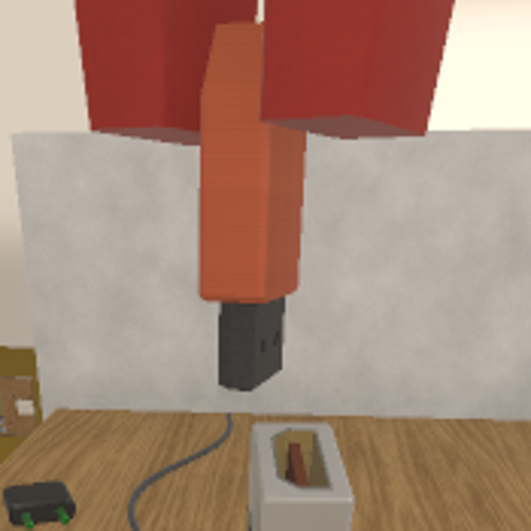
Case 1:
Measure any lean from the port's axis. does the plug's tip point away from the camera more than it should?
no
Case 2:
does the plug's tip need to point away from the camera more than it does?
yes
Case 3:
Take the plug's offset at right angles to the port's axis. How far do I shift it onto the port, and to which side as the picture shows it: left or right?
6.2 mm to the right
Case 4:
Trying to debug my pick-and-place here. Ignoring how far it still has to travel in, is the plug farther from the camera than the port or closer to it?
Farther
